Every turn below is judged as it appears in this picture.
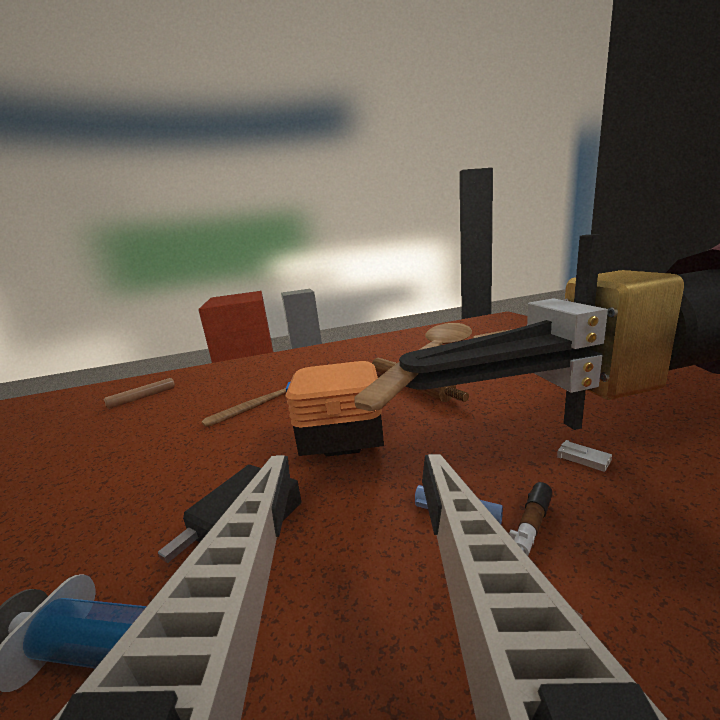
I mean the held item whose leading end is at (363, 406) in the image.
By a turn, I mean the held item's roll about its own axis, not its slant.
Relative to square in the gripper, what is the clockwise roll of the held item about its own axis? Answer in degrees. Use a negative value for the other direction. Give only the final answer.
4
